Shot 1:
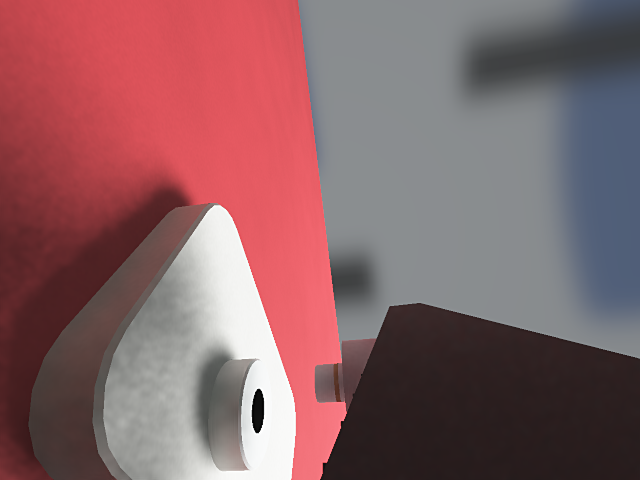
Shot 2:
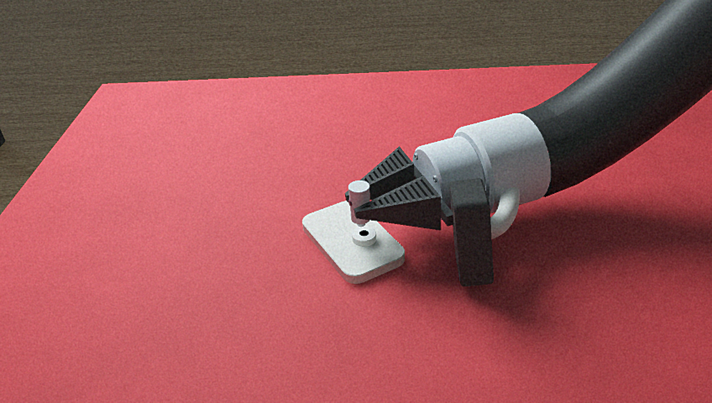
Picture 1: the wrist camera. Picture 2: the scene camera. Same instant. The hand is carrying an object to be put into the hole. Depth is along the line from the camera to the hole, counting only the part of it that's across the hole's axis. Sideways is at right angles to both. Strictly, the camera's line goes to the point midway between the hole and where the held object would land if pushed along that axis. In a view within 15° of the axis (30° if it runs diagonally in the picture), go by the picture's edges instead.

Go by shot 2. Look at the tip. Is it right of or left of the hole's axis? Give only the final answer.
left

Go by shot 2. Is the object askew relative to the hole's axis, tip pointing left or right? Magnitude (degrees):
right, 1.2°

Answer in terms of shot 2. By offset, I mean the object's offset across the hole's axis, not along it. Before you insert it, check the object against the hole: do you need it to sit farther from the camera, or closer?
Farther

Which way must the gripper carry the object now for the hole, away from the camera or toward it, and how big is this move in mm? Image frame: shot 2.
Away from the camera, 3.7 mm.
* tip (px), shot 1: (316, 383)
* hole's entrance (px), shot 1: (258, 410)
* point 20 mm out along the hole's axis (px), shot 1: (362, 405)
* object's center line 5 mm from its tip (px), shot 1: (342, 381)
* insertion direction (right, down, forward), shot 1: [-0.99, 0.11, 0.13]
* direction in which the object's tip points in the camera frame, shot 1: [-0.99, 0.10, 0.10]
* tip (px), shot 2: (361, 224)
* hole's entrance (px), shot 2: (364, 233)
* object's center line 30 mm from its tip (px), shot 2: (359, 191)
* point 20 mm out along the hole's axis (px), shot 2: (363, 212)
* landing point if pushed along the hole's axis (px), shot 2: (361, 236)
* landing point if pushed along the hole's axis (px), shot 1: (258, 386)
